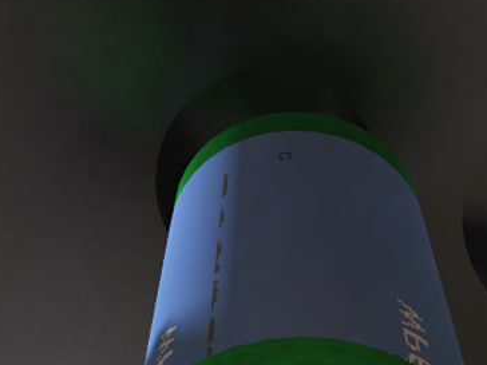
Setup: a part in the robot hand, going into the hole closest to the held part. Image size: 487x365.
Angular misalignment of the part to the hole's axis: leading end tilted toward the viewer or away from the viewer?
Toward
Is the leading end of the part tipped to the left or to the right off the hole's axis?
Right
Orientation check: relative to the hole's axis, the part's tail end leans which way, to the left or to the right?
Left
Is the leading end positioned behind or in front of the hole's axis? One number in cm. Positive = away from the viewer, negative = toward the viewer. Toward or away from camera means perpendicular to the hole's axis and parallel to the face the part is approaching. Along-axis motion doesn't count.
-0.16
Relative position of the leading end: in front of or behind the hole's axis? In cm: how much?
In front, 0.16 cm
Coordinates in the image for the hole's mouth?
(268, 181)
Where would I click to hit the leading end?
(295, 203)
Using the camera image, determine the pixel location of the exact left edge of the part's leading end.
(195, 208)
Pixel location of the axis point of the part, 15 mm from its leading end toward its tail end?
(300, 323)
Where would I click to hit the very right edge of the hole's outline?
(380, 170)
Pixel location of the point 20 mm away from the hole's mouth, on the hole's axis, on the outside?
(273, 278)
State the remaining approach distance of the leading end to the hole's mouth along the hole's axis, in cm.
0.93 cm
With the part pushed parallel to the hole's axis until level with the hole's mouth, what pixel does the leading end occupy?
(290, 166)
